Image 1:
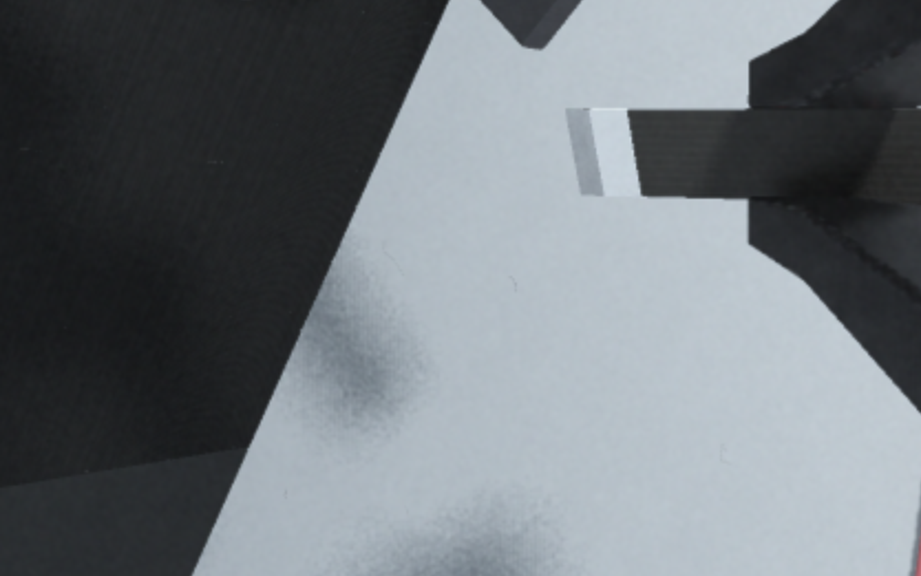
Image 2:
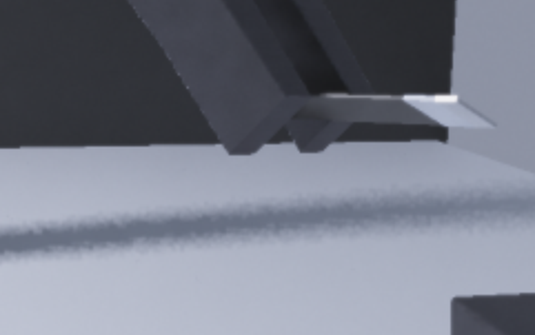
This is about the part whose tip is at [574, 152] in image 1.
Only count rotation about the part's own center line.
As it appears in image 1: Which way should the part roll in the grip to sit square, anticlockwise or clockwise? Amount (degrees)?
clockwise, 19°
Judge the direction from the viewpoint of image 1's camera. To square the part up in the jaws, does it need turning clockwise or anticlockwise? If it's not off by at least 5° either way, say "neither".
clockwise
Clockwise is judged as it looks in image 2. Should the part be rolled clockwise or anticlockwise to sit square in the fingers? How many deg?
anticlockwise, 19°
